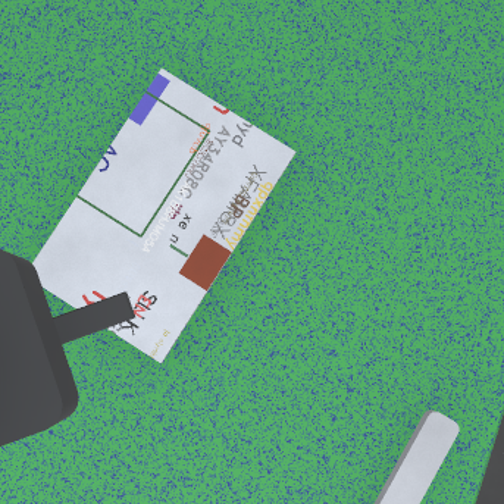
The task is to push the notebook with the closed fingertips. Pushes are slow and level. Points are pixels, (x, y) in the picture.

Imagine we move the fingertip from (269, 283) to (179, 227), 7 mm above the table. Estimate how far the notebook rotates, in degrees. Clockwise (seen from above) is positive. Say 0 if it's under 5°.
0

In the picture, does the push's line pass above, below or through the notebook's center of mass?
Through it

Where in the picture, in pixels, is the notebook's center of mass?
(161, 214)
